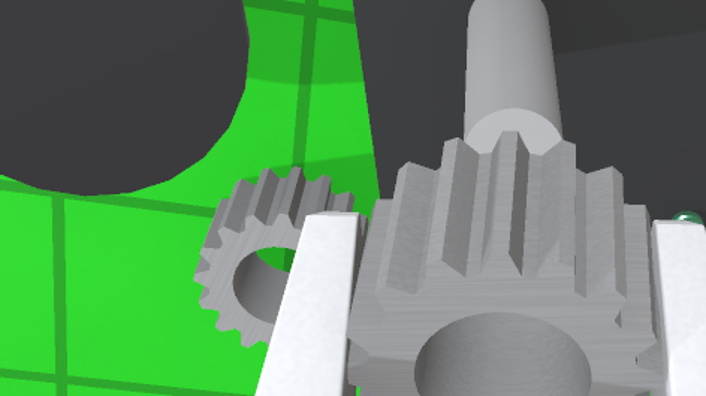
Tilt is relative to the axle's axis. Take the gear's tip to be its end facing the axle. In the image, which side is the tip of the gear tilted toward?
Right
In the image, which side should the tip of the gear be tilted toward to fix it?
Left
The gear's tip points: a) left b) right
b
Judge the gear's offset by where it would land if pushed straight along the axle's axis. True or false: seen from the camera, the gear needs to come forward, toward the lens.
False
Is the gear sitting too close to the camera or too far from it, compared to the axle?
Too close
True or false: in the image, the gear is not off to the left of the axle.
False
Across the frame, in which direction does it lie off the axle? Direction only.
left
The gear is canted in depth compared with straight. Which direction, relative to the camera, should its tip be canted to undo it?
Away from the camera
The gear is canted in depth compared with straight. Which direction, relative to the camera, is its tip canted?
Toward the camera
